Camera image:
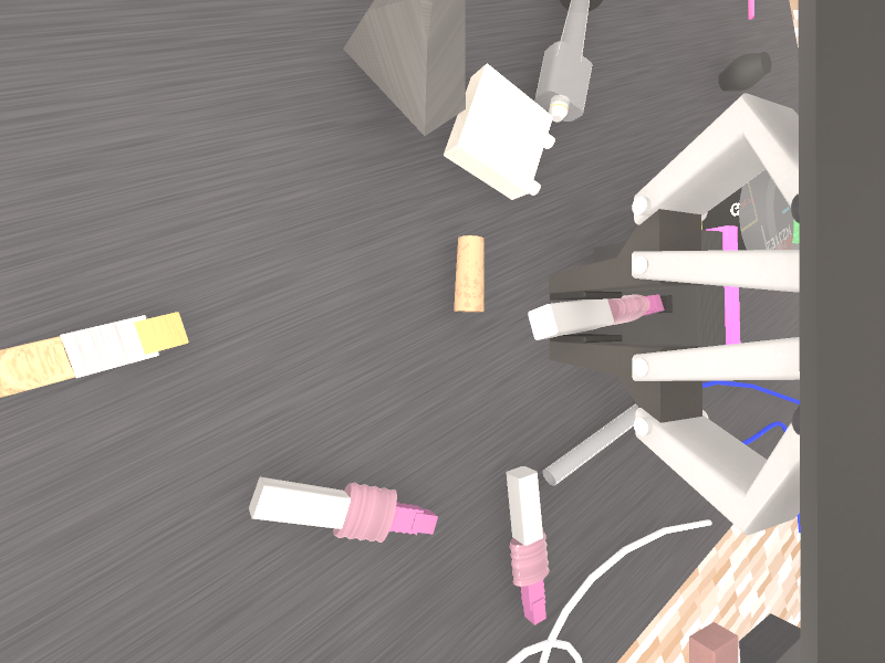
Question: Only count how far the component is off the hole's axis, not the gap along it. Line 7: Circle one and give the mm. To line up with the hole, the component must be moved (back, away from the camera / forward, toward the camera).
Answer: Forward, toward the camera, 1.4 mm

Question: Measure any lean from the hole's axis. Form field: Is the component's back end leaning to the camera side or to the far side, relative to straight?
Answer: The back end leans 5.8° to the camera side.

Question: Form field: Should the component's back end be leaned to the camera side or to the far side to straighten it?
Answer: The back end should be leaned 5.8° to the far side.

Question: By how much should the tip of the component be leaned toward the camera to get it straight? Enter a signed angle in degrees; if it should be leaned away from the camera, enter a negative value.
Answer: 5.8°

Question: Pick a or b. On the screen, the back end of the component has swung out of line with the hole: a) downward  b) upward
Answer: a

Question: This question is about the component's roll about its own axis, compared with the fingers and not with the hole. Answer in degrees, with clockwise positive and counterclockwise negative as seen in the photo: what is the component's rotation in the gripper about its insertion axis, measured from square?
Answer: -15.0°

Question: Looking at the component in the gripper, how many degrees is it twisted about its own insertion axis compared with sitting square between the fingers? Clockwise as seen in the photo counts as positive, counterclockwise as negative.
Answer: -15.0°

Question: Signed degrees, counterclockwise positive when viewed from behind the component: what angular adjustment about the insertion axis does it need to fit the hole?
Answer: -14.5

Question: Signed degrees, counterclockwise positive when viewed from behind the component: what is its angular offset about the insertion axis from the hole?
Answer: +14.5

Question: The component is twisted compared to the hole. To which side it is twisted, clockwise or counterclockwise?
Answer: Counterclockwise
